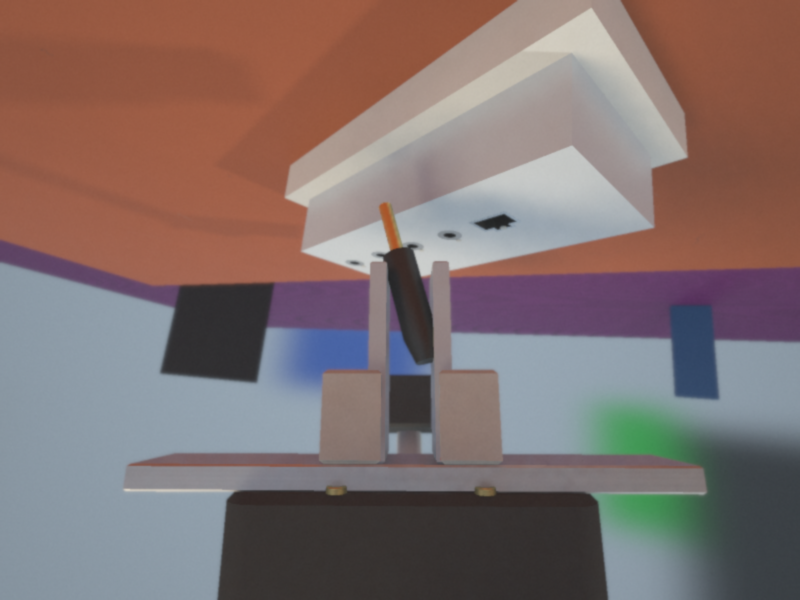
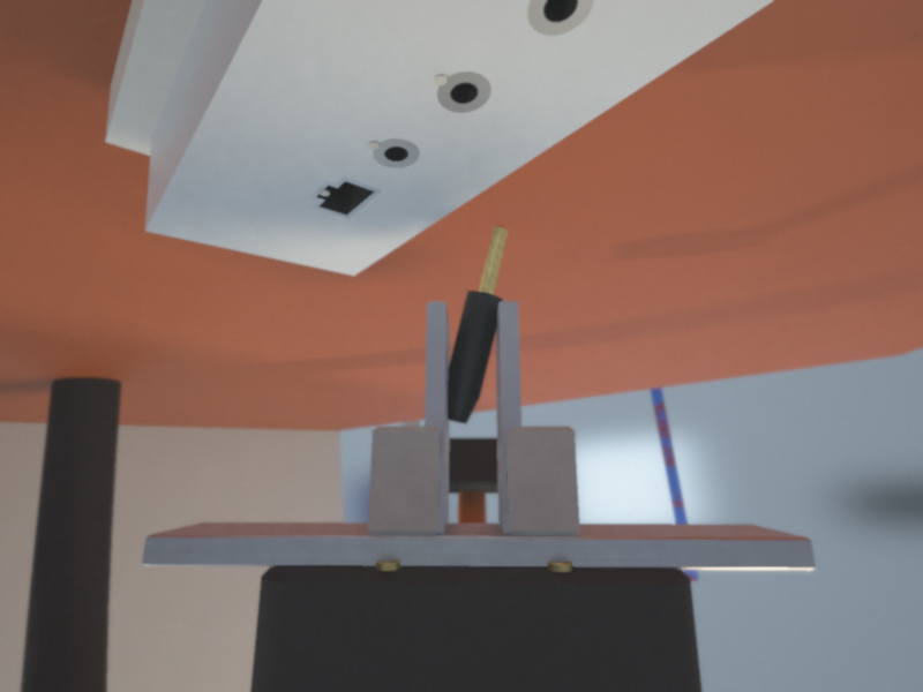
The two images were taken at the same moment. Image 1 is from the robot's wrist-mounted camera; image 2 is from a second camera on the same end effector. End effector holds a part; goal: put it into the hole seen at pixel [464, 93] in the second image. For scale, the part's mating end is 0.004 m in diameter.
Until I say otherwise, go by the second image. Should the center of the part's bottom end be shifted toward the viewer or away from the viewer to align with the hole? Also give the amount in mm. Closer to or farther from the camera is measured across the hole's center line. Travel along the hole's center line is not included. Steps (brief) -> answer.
The second image: tip at [501, 227], hole at [464, 93]
The first image: tip at [384, 204], hole at [412, 246]
Let g be the gap along the axis, d the offset away from the second image's camera, and s the offset to the right in the second image
s ≈ 4.3 mm
In the second image it looks 31.0 mm out along the axis: 0.75 g + 0.66 d - 0.02 s = 31.0
In the first image it looks -11.6 mm out along the axis: 0.93 g - 0.35 d + 0.04 s = -11.6
Solving: g = 3.5 mm, d = 43.1 mm
Final answer: 43.1 mm toward

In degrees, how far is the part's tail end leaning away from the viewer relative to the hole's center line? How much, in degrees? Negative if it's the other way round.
7

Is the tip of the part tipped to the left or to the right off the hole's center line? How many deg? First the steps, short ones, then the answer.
Tip at [501, 227]
30 mm back along its center line: [473, 342]
If it were straight, that would be at [516, 342]
The difference has a component of 42.3 px to the left
At about 4.13 px/mm, that's 42.3 / 4.13 = 10.2 mm
Its tail end leans asin(10.2 / 30) = 20° that way, so its tip points to the right
Final answer: 20° right

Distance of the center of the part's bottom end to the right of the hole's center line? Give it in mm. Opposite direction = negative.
4.3
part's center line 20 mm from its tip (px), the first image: [400, 261]
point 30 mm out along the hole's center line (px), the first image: [405, 318]
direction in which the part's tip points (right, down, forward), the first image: [-0.24, -0.90, 0.38]
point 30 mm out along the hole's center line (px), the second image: [482, 258]
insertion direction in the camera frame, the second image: [-0.09, -0.97, 0.24]
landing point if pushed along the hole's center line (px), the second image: [500, 214]
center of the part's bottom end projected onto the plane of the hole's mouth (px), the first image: [385, 193]

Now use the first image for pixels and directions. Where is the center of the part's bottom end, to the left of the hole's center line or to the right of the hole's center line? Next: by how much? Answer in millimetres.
11.1 mm left

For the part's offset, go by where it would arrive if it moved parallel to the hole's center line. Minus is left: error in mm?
-11.1 mm

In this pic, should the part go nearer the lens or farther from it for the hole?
Farther
